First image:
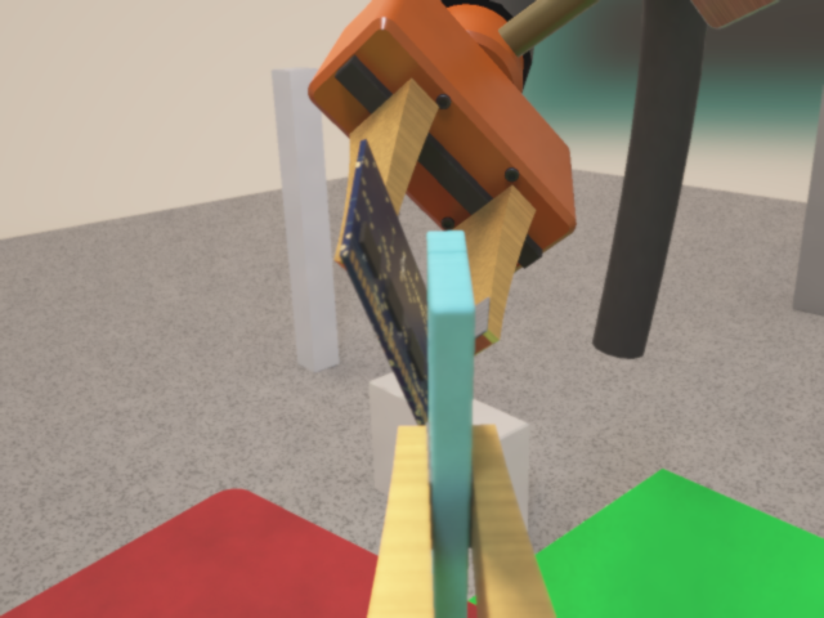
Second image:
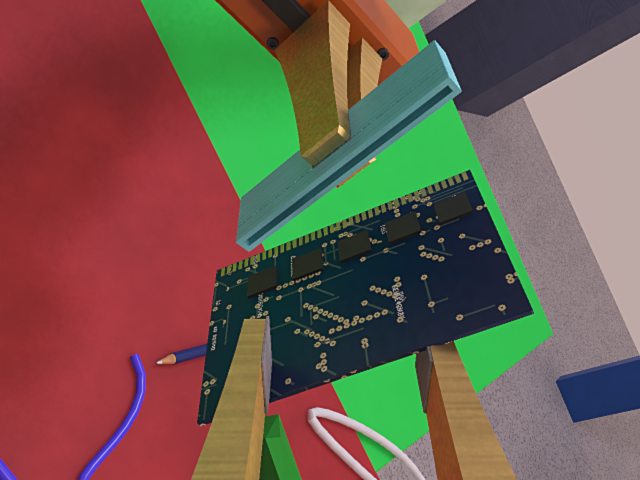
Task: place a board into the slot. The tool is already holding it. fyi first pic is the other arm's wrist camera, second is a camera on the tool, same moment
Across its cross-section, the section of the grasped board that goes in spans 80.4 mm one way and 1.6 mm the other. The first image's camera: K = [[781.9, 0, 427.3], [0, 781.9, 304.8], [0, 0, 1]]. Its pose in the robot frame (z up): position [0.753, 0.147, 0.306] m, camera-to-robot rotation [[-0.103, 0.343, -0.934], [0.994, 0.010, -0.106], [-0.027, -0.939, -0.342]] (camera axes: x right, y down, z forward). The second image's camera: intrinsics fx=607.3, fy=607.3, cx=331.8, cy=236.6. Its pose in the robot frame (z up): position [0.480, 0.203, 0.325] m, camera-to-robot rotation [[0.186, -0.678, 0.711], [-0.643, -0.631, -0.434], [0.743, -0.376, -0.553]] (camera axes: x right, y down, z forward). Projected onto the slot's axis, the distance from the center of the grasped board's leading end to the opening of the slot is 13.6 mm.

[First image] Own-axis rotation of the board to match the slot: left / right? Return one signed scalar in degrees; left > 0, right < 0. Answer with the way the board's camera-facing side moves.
-18

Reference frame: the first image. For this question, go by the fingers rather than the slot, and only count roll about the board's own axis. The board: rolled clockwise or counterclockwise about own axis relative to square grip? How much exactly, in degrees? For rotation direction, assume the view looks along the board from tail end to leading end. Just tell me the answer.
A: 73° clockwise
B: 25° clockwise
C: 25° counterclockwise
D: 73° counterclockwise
C

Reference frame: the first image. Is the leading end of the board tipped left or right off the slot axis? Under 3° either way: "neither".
neither

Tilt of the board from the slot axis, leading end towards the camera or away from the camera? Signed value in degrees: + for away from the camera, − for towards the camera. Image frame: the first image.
3

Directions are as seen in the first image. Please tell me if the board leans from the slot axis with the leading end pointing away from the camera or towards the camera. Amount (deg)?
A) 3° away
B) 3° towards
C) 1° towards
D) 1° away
A

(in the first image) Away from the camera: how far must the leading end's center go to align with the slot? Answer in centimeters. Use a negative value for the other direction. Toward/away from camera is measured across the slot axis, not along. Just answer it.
-0.59
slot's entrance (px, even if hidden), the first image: (444, 432)
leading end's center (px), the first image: (415, 412)
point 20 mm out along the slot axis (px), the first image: (440, 370)
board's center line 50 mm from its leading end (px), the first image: (417, 283)
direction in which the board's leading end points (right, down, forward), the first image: [0.00, 0.56, -0.83]
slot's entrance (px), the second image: (338, 173)
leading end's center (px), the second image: (338, 223)
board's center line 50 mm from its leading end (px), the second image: (353, 357)
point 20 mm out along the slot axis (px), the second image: (342, 216)
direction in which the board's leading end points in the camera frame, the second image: [-0.06, -0.62, 0.78]
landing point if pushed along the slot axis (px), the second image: (335, 195)
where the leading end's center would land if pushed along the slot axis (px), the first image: (416, 457)

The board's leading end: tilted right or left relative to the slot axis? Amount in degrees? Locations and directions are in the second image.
left, 1°

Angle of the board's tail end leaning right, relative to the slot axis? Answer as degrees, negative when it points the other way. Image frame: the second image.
1

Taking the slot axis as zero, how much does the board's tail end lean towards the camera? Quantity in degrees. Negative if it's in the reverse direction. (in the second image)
3

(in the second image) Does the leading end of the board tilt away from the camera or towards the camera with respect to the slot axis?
away

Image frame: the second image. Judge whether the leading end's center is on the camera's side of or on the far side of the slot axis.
far side

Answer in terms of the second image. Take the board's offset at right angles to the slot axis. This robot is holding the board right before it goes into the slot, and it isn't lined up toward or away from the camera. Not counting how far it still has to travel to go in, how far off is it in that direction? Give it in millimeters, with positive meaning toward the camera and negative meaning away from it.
-8.1 mm
